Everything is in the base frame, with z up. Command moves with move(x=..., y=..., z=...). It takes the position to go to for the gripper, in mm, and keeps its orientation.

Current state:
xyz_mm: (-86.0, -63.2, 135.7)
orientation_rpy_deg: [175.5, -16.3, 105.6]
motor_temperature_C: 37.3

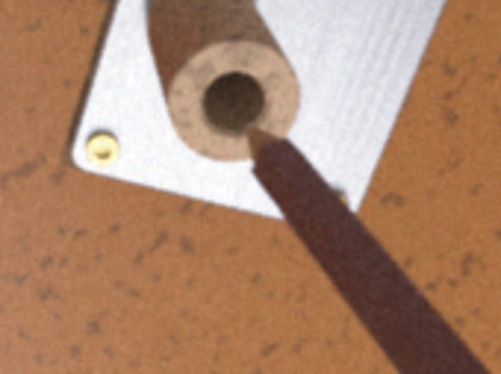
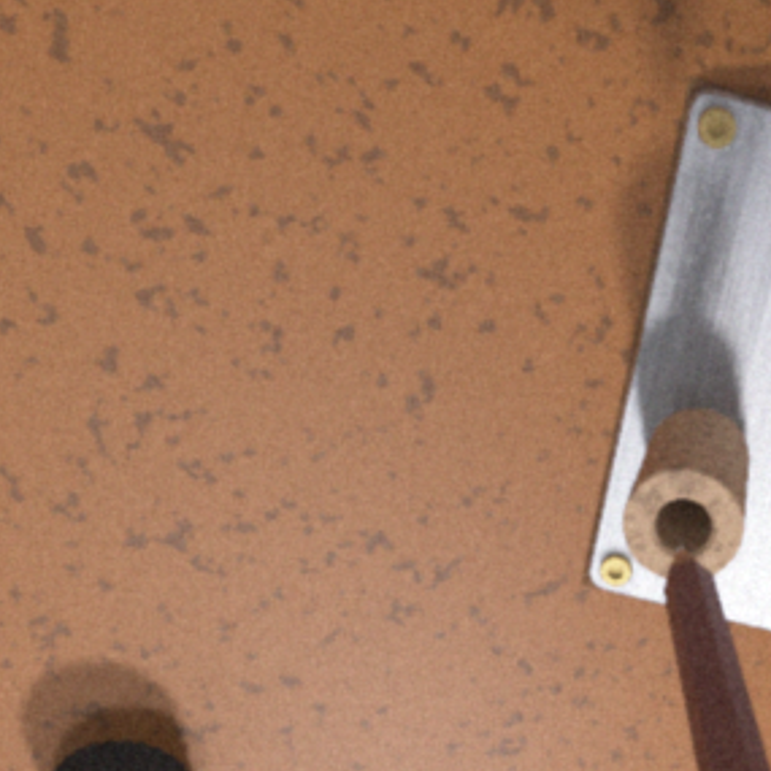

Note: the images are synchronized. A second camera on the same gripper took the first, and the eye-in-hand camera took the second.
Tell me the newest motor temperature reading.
37.3 C

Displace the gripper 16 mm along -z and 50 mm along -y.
move(x=-86.0, y=-113.2, z=119.7)
